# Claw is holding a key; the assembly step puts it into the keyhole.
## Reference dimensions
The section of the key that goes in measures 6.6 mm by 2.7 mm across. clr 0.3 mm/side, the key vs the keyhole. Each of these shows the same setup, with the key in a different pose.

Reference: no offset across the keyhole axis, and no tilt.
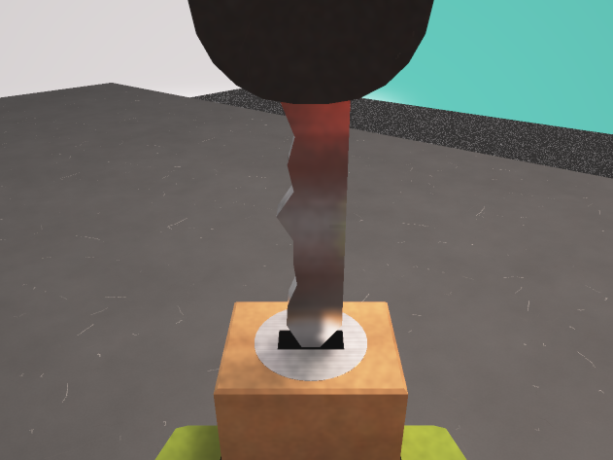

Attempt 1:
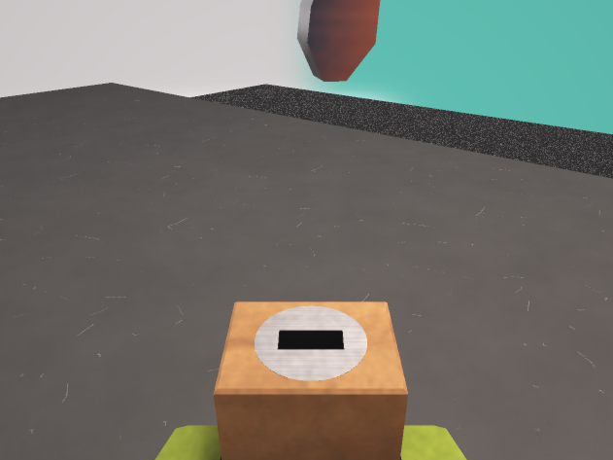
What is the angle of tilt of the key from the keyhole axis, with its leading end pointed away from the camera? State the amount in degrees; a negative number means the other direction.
0
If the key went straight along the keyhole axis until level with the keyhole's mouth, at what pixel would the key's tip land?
(324, 339)

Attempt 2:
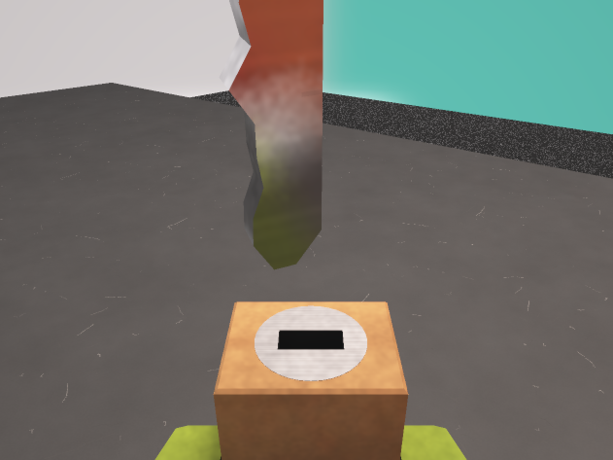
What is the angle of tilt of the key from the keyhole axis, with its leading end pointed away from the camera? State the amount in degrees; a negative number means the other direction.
8
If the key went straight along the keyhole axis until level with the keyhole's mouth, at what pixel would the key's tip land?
(284, 379)

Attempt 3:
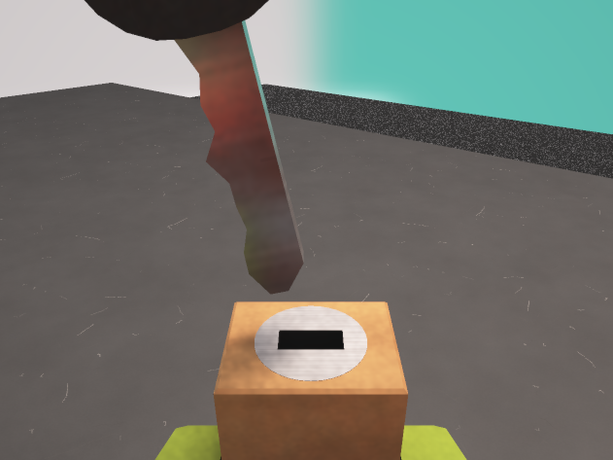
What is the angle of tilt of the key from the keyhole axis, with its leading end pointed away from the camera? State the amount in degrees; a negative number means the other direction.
-1
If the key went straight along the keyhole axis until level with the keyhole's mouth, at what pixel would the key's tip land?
(281, 327)
